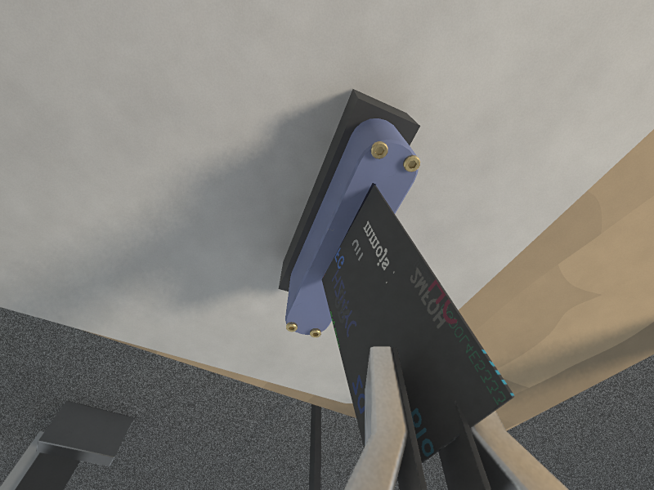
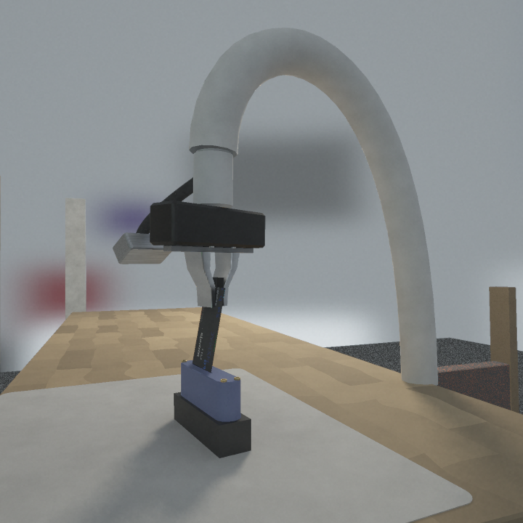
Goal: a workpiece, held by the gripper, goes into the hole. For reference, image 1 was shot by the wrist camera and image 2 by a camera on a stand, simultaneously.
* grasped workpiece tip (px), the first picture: [346, 237]
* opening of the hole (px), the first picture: [346, 236]
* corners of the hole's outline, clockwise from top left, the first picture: [371, 184], [375, 185], [326, 280], [323, 279]
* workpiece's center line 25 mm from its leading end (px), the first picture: [361, 275]
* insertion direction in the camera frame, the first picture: [-0.01, -0.56, 0.83]
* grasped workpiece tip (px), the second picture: [201, 367]
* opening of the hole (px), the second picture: [201, 368]
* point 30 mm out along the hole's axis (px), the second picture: [201, 339]
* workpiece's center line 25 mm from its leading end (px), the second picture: [205, 344]
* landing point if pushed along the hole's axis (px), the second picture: [201, 368]
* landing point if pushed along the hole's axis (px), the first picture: [346, 236]
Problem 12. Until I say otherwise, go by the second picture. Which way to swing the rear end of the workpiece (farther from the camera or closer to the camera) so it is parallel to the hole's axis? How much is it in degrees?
4 degrees closer
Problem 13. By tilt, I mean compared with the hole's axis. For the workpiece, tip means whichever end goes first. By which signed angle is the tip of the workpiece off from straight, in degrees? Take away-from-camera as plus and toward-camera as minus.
-4°
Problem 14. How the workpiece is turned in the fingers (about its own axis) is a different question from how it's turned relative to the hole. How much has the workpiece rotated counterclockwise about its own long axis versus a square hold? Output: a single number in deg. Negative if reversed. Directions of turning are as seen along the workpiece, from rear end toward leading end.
-24
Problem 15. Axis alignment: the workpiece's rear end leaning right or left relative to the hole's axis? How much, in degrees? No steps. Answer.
10 degrees right
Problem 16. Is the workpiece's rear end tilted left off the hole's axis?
no
